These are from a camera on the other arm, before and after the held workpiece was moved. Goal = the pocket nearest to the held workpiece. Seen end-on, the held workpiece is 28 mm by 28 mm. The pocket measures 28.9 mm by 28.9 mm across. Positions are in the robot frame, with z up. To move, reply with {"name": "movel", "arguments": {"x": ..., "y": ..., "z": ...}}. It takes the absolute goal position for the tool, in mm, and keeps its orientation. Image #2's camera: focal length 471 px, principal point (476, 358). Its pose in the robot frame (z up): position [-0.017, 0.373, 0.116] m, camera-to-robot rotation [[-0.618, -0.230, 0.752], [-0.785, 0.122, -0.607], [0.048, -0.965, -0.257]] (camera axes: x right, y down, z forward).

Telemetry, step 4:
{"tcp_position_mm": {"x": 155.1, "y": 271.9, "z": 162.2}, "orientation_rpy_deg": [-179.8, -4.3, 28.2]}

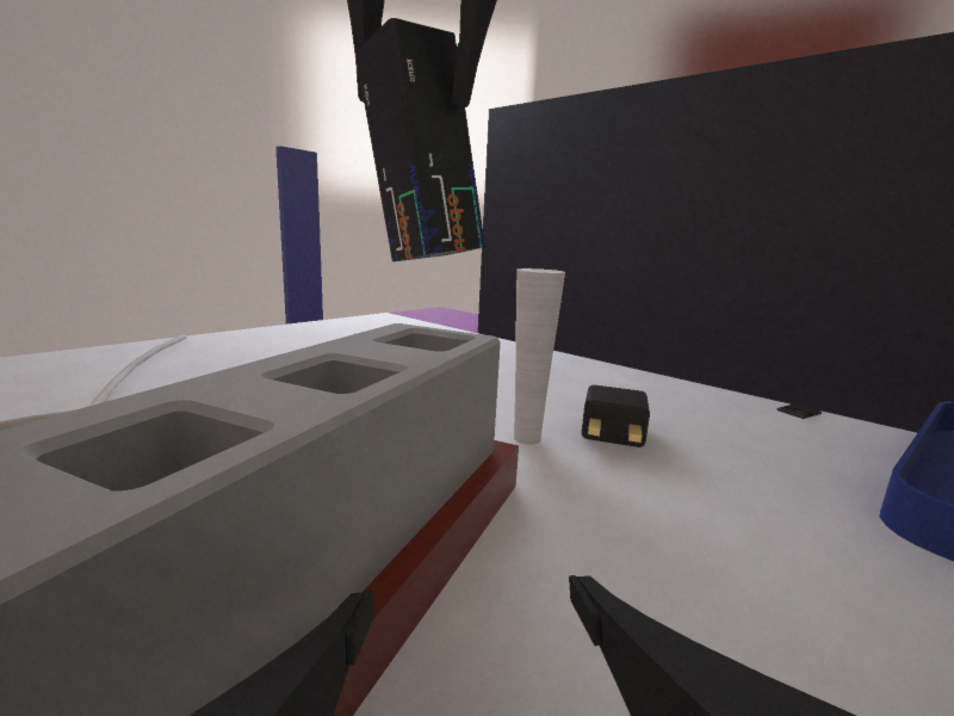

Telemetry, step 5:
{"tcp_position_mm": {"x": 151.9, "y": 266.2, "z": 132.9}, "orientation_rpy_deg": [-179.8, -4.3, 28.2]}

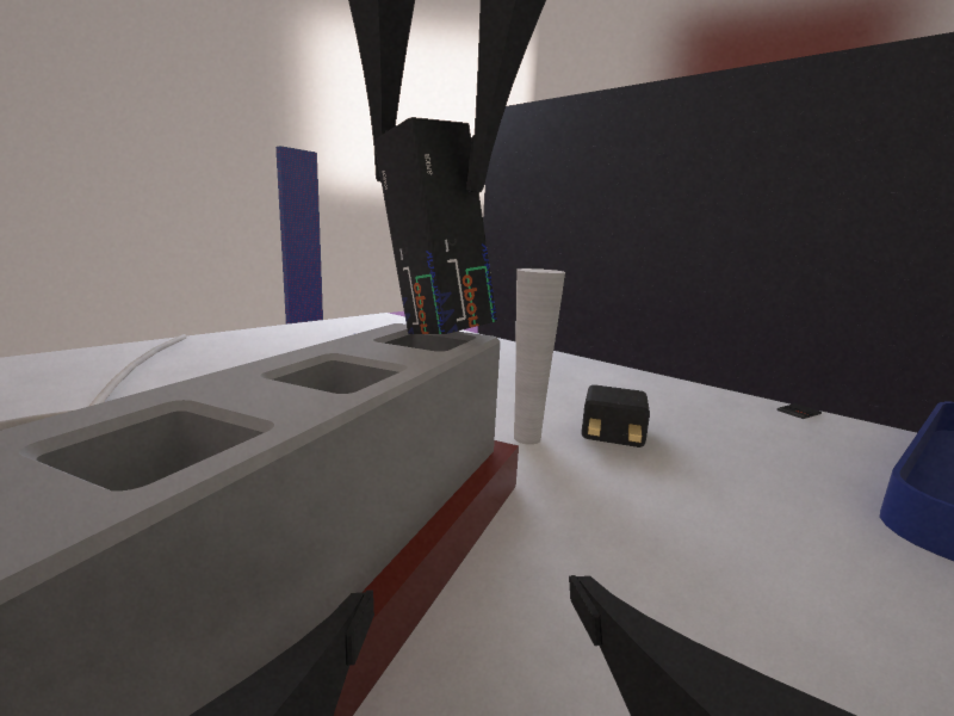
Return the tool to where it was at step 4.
{"name": "movel", "arguments": {"x": 155.1, "y": 271.9, "z": 162.2}}

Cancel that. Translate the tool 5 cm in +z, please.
{"name": "movel", "arguments": {"x": 151.9, "y": 266.2, "z": 182.9}}

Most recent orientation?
[-179.8, -4.3, 28.2]
